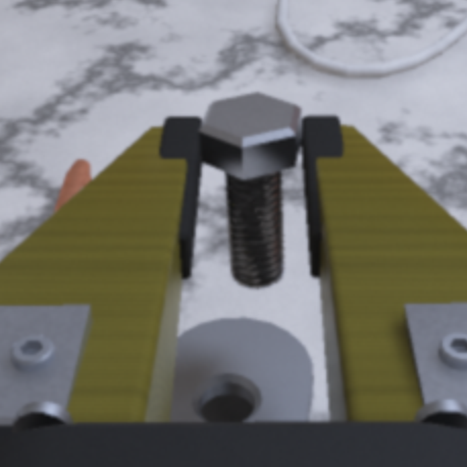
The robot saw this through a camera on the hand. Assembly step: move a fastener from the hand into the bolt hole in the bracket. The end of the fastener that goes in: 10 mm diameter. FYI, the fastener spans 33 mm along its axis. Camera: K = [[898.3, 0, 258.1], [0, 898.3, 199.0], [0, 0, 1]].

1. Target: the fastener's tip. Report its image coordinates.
[257, 273]
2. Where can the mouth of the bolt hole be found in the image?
[226, 399]
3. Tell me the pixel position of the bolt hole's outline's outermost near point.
[226, 421]
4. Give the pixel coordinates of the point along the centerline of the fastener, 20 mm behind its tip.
[253, 180]
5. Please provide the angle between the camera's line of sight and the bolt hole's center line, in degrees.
42.3
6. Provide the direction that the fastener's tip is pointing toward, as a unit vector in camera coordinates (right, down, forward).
[0.03, 0.83, 0.56]
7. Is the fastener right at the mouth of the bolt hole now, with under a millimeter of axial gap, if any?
no
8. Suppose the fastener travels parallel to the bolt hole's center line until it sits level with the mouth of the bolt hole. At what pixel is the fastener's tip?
[258, 360]
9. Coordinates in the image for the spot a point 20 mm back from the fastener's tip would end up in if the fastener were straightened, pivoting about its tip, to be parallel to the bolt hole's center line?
[256, 182]
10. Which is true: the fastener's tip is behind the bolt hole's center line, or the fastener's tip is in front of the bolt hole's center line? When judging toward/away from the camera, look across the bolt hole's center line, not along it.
behind
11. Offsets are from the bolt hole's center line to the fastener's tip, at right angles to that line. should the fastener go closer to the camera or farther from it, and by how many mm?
closer to the camera, 9.9 mm
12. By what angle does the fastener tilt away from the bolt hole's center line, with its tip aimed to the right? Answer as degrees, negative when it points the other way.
1.4
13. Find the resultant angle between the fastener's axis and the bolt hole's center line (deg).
2.0
